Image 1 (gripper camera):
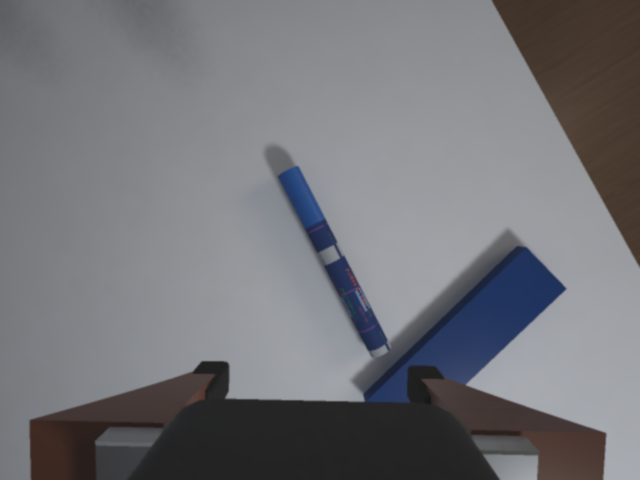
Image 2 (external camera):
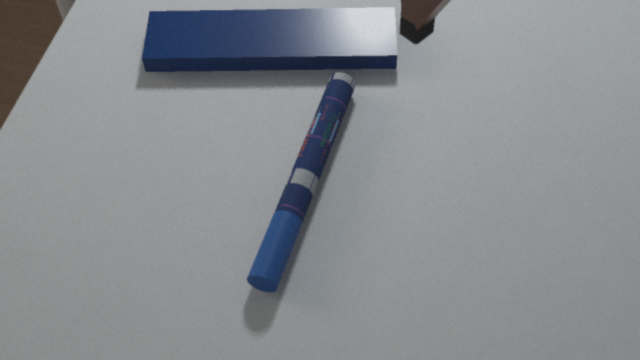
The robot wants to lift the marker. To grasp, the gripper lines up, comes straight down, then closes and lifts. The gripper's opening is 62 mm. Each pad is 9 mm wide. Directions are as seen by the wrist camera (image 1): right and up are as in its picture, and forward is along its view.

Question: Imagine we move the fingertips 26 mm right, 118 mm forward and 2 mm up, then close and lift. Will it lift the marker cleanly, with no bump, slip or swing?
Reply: No.

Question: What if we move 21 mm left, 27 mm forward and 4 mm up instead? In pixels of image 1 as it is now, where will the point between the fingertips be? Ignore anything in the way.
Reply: [268, 345]

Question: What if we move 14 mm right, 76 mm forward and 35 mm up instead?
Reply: [343, 263]
